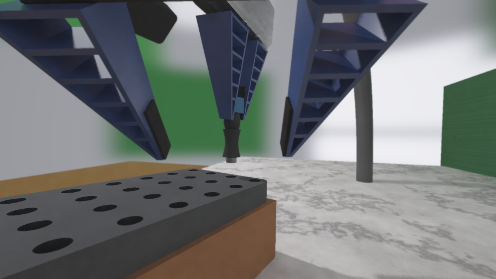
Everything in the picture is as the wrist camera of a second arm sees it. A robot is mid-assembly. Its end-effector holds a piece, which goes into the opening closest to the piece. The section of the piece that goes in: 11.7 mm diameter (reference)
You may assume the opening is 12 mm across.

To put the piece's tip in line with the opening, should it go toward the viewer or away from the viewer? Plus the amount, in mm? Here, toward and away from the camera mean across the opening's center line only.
Hard to tell from this view: somewhere between 13.0 mm toward and 9.0 mm away. I'd look again from closer, or from another side.
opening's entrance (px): [231, 176]
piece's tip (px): [231, 162]
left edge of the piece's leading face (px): [226, 162]
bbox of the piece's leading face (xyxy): [226, 161, 236, 163]
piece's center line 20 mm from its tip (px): [231, 143]
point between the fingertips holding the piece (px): [232, 119]
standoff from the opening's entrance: 15.4 mm
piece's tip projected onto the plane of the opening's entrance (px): [231, 176]
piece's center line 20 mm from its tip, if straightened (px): [231, 143]
